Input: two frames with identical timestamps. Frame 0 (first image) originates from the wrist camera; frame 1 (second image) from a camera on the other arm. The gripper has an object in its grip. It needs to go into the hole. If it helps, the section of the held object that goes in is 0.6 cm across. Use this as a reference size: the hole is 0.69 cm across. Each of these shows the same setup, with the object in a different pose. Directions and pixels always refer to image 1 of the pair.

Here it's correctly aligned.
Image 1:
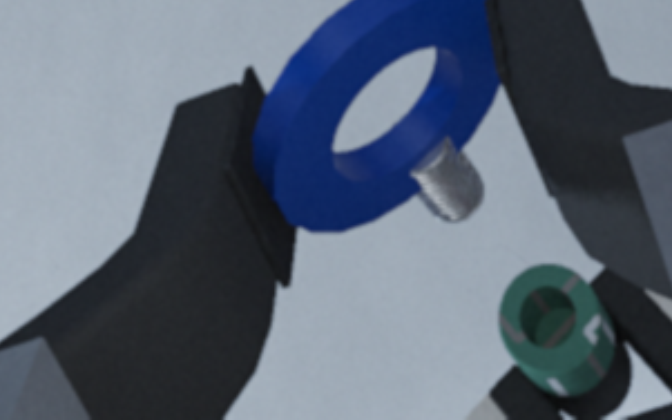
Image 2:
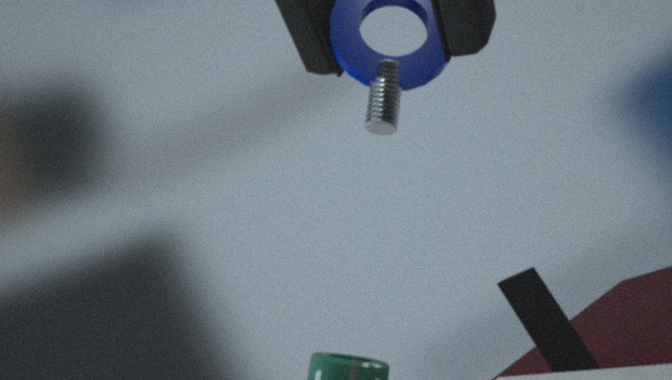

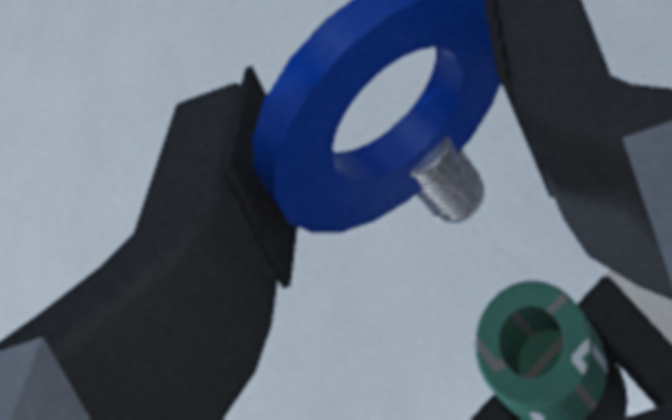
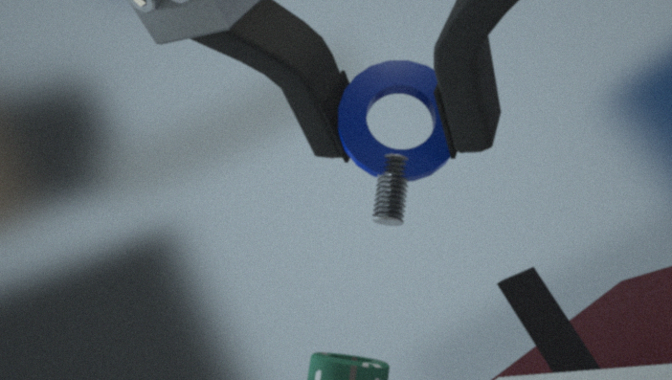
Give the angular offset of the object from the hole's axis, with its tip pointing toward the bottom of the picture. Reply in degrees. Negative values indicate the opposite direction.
0
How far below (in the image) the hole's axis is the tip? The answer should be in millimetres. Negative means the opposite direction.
-6.9
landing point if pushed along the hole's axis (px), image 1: (516, 274)
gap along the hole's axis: 23.5 mm

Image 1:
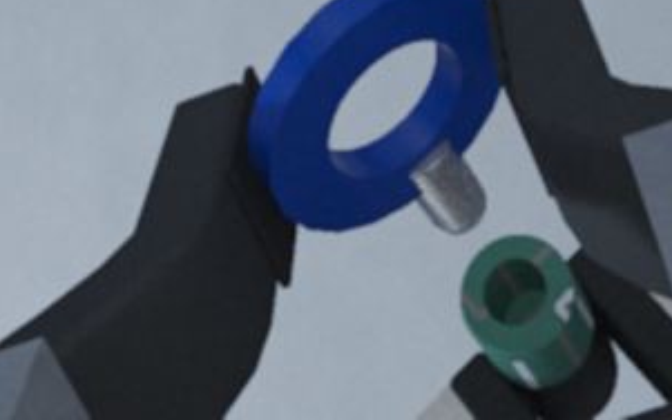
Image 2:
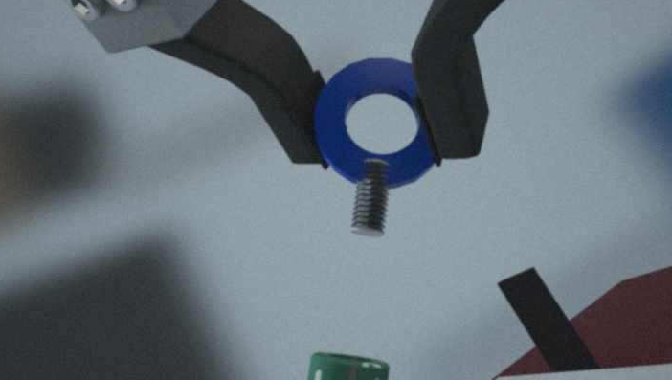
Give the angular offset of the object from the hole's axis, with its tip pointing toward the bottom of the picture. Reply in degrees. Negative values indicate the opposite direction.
0
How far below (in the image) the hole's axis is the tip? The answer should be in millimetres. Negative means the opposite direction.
-0.1
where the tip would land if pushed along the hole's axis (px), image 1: (514, 290)
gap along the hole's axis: 20.0 mm
